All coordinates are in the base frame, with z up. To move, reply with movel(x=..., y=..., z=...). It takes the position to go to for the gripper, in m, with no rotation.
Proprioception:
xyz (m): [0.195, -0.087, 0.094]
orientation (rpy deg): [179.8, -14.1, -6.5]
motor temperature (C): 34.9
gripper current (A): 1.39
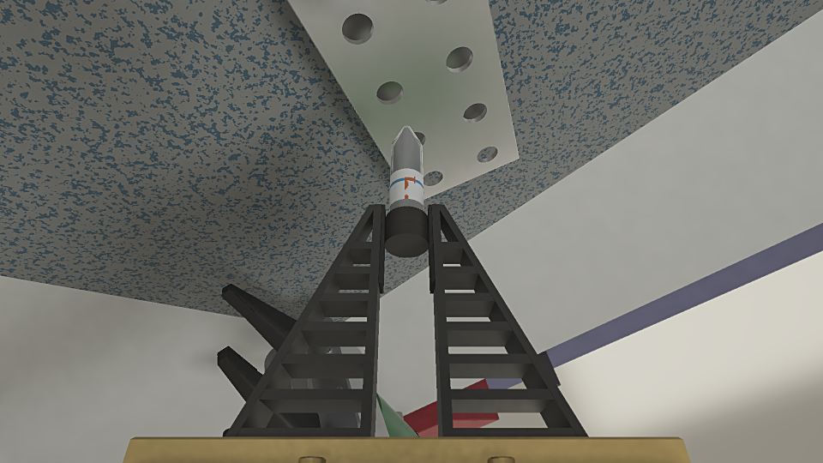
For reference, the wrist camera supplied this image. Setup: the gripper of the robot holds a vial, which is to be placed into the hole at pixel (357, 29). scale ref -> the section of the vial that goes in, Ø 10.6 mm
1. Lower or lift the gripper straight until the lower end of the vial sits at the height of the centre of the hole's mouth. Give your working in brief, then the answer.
Now at [0.195, -0.087, 0.094]
Move by [0.000, 0.000, -0.033]
x: 0.195 + 0.000 = 0.195
y: -0.087 + 0.000 = -0.087
z: 0.094 - 0.033 = 0.061
Answer: movel(x=0.195, y=-0.087, z=0.061)
